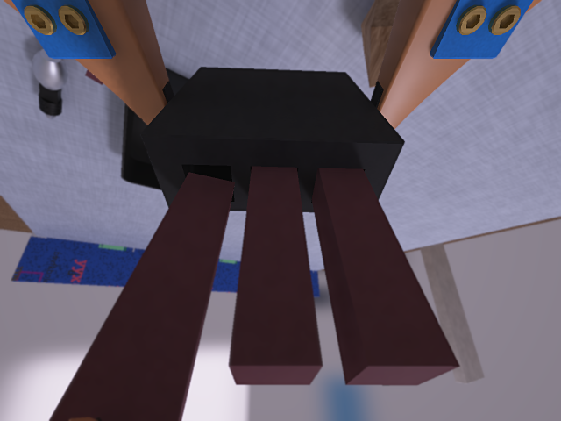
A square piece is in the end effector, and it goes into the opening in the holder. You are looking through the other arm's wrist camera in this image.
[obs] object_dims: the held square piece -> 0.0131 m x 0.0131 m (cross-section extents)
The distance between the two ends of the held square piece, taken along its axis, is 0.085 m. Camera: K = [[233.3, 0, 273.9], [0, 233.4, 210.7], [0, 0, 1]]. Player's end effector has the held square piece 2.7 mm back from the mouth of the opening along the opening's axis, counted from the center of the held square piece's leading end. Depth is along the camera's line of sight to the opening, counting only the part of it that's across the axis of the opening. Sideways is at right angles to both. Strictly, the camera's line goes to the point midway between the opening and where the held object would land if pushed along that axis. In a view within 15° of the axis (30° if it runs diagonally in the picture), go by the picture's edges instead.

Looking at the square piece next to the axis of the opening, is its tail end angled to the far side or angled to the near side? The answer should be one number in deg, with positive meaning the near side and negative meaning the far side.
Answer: +5
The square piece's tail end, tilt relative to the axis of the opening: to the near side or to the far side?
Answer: Near side
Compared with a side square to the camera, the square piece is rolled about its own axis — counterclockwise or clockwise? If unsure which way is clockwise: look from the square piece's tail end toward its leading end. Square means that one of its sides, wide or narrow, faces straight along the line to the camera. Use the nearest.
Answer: Counterclockwise
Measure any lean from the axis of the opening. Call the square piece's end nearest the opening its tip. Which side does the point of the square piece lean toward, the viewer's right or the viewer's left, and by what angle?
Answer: The viewer's right, 2°
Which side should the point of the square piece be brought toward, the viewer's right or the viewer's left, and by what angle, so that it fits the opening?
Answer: The viewer's left, 2°
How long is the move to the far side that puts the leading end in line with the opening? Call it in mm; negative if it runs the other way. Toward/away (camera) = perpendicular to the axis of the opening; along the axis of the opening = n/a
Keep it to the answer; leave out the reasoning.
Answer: -2
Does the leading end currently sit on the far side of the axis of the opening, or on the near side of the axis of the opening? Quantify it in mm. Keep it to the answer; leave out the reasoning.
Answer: Far side, 2 mm
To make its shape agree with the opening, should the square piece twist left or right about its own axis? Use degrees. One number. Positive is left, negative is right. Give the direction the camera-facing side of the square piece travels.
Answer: +13
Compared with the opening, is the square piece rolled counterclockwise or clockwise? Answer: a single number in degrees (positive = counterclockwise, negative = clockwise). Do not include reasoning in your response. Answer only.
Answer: -13
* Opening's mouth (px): [210, 184]
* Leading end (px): [210, 195]
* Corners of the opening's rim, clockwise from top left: [181, 164], [230, 165], [234, 201], [191, 200]
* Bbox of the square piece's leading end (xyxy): [187, 172, 235, 215]
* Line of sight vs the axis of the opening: 40 degrees
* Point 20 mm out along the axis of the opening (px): [194, 234]
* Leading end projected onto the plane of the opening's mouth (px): [211, 190]
